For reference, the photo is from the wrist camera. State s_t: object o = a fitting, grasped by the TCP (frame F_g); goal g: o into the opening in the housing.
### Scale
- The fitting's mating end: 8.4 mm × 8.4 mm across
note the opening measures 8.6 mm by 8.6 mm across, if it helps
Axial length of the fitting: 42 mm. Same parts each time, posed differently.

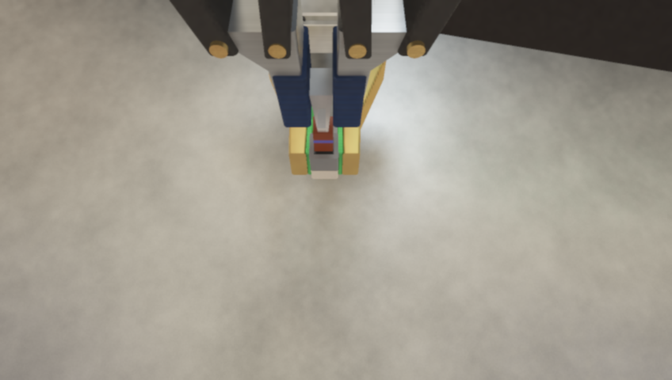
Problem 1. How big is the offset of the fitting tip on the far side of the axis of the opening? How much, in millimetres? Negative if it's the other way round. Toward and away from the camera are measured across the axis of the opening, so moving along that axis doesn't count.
0.0
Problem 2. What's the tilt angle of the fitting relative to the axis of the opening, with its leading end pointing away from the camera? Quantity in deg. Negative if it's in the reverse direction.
0
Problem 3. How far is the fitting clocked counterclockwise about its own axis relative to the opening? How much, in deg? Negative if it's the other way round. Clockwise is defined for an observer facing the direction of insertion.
0
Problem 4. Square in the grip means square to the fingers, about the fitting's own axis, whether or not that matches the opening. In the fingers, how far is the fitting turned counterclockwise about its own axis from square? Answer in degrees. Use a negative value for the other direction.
0

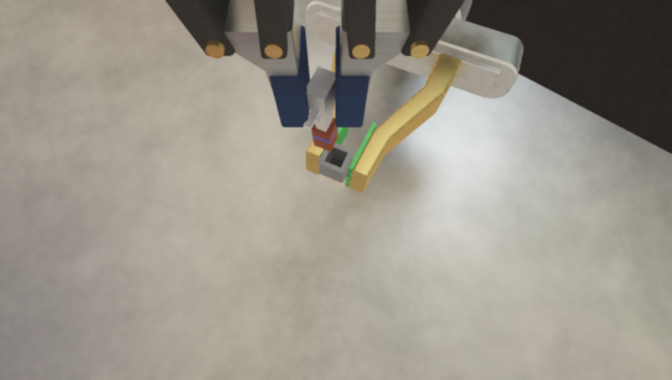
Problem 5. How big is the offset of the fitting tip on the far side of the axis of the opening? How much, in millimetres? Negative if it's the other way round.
2.4
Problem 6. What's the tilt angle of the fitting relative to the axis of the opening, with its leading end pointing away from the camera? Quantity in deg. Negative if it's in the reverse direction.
0
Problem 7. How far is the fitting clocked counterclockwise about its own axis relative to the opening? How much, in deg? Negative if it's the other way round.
1
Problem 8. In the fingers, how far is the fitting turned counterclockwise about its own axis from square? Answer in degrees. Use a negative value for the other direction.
-24

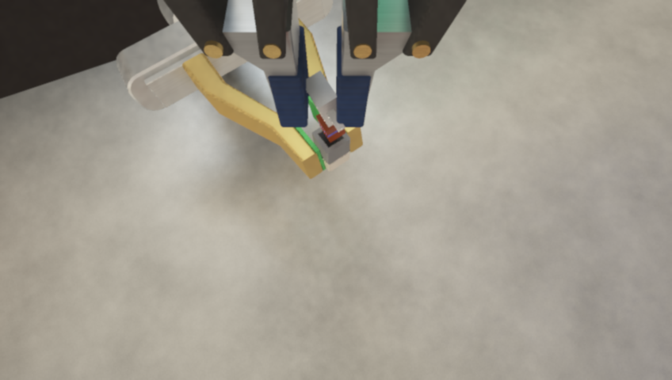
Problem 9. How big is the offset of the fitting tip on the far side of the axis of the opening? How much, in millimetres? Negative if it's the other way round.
1.0
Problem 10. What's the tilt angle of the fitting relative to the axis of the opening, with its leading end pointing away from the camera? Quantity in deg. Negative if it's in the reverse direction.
8
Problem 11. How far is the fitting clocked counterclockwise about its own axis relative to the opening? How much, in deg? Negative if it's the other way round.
-4
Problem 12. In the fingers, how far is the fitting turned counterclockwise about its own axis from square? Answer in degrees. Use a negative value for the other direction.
31

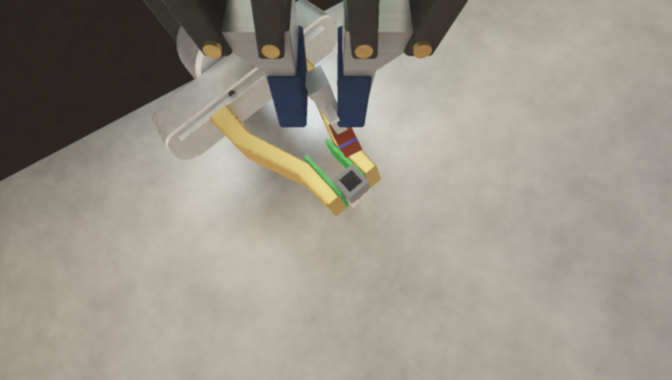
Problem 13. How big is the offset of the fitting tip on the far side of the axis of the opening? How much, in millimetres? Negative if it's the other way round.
6.1
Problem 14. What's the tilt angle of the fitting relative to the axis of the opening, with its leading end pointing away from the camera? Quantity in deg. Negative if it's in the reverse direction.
-15
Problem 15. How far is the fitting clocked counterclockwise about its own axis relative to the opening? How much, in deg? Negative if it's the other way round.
-17
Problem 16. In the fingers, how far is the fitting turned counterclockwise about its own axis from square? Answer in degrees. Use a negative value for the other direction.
19

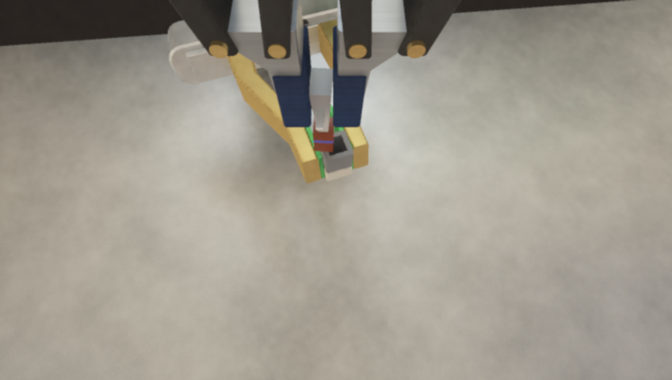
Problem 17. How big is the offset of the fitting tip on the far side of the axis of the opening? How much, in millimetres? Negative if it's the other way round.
-1.2
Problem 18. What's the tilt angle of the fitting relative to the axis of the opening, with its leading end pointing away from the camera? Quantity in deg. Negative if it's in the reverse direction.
0
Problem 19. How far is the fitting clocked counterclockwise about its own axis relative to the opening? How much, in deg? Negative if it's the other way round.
-22
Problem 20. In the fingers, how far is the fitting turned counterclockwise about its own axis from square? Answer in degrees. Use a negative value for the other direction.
-3

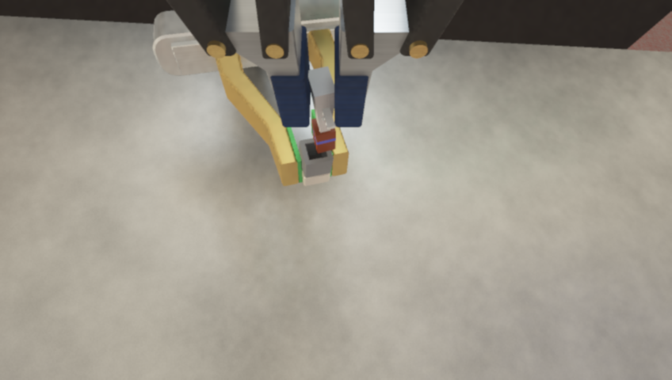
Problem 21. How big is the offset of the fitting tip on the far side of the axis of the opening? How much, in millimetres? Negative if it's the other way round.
1.3
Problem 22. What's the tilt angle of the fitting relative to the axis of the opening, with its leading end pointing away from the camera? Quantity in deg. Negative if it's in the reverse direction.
2
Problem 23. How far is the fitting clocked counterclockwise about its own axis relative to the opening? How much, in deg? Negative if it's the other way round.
0
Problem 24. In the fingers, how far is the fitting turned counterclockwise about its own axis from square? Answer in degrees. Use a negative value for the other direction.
15

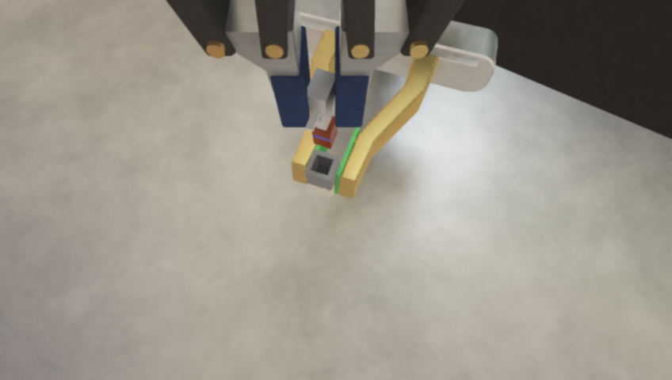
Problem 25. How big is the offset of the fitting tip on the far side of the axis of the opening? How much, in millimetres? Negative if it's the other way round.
7.8
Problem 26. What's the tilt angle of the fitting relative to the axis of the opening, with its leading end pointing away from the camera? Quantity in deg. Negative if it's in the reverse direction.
3
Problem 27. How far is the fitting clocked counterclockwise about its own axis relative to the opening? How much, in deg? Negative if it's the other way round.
-1
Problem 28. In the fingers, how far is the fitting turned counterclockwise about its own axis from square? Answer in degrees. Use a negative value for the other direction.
-20

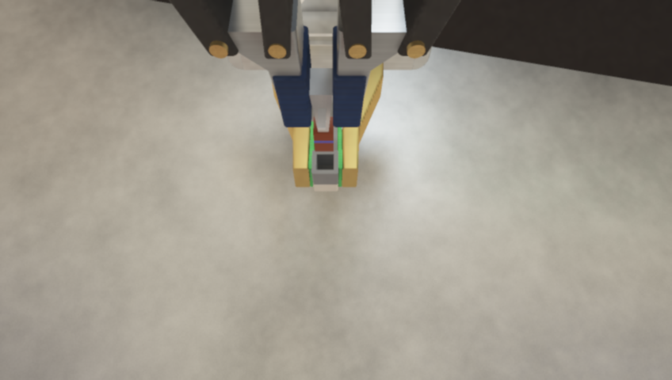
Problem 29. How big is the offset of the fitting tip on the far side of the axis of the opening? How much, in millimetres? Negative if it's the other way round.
0.0
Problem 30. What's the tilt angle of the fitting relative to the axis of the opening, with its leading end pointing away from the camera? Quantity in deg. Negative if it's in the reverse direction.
0
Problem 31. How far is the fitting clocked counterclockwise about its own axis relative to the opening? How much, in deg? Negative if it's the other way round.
0
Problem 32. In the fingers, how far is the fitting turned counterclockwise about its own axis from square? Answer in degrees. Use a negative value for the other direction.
0
